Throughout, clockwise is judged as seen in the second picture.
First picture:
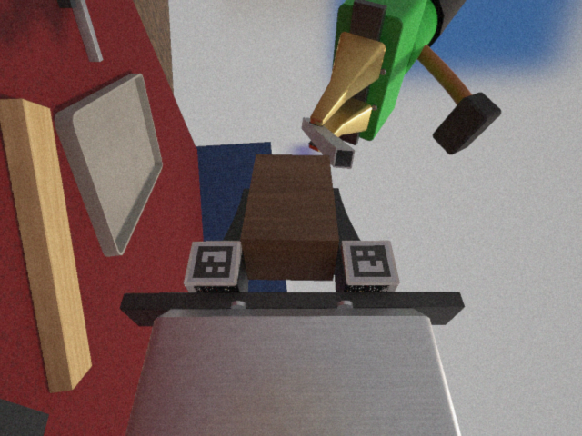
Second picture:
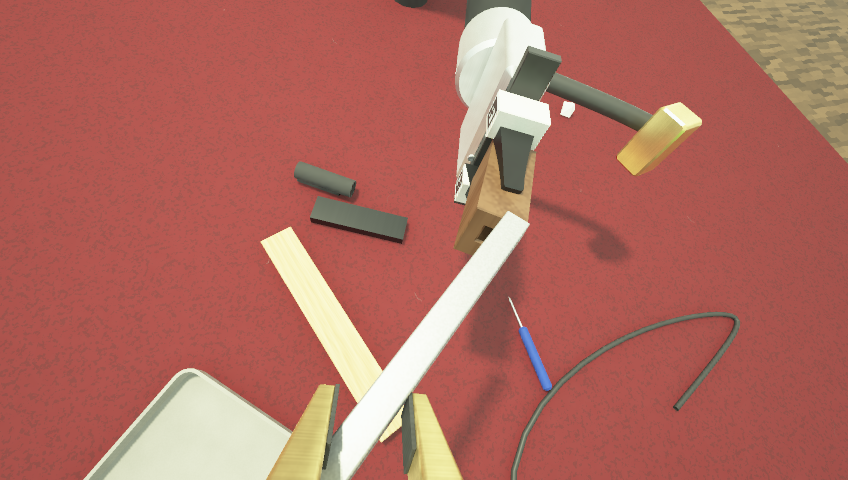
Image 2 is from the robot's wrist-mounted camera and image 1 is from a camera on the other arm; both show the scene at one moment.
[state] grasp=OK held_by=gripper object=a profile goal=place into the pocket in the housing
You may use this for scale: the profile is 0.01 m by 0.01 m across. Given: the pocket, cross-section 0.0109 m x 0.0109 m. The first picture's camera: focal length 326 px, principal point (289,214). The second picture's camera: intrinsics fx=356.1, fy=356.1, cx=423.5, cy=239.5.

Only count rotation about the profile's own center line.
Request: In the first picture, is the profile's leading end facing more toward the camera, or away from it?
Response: toward

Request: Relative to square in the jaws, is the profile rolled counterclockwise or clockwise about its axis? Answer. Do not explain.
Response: counterclockwise

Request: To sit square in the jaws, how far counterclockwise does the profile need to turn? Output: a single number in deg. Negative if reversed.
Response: -11
